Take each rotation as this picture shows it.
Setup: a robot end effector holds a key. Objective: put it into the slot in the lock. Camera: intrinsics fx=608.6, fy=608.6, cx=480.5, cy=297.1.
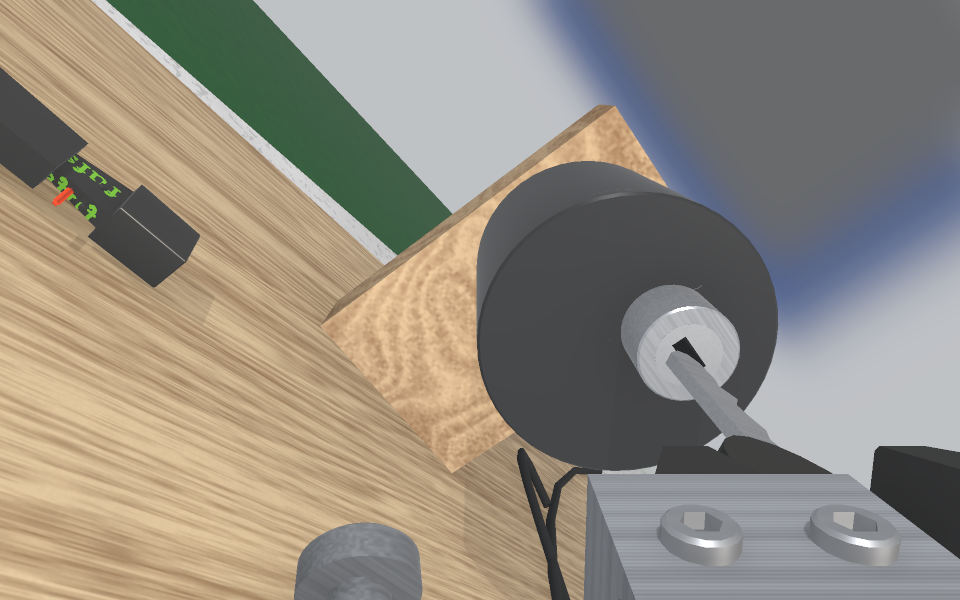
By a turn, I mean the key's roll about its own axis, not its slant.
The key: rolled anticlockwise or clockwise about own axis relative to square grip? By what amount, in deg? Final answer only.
clockwise, 22.4°
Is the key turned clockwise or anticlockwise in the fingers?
clockwise
